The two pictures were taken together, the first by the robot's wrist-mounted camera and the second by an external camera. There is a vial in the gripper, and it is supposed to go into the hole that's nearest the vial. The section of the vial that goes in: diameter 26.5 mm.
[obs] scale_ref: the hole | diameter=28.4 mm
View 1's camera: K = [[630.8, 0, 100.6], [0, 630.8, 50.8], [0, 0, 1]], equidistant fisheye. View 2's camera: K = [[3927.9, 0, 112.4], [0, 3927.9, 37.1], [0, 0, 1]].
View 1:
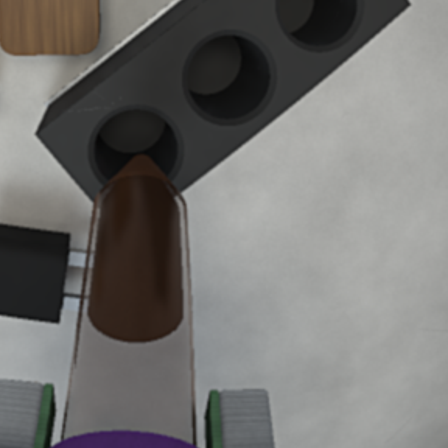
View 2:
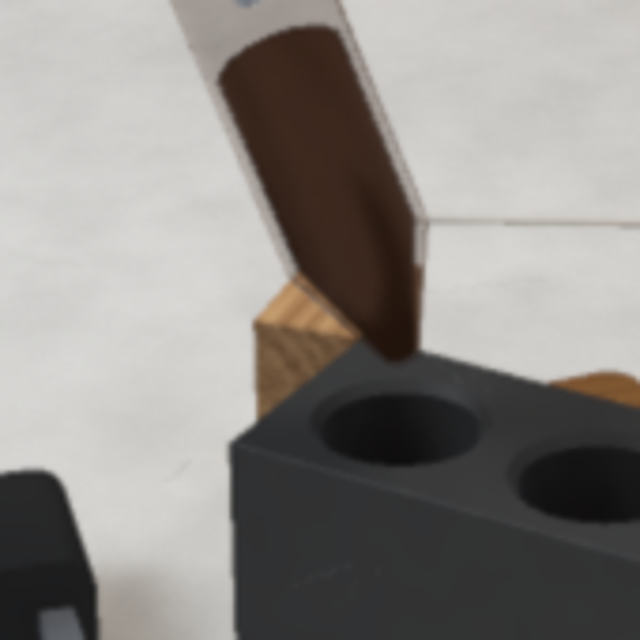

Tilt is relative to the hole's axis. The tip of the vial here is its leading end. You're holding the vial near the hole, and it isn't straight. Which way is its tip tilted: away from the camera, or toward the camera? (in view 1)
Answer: toward

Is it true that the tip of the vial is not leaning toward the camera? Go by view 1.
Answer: No

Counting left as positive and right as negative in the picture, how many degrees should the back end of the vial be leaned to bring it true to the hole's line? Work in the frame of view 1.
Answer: -7.0°

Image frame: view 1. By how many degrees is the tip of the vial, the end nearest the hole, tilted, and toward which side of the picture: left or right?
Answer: 7.0° to the right

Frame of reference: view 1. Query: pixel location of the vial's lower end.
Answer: (141, 163)

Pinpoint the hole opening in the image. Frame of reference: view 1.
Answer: (136, 152)

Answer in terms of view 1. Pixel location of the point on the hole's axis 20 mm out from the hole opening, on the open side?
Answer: (139, 169)

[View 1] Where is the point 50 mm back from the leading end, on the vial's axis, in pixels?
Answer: (136, 279)

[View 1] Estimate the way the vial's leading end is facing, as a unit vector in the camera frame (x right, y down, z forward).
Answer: [0.07, -0.43, 0.90]

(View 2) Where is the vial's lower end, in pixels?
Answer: (402, 355)

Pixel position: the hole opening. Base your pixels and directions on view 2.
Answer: (400, 421)

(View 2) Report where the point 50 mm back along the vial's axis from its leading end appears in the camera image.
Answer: (303, 116)

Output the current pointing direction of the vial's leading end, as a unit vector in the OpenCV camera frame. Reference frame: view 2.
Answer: [0.37, 0.84, 0.39]

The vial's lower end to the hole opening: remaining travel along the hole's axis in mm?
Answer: 14 mm

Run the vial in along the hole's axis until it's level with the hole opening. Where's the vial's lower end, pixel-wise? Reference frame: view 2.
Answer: (403, 424)

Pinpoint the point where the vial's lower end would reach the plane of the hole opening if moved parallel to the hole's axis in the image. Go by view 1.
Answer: (139, 151)

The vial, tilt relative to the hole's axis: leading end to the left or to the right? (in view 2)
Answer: Right

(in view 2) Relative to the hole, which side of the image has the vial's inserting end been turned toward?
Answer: Right
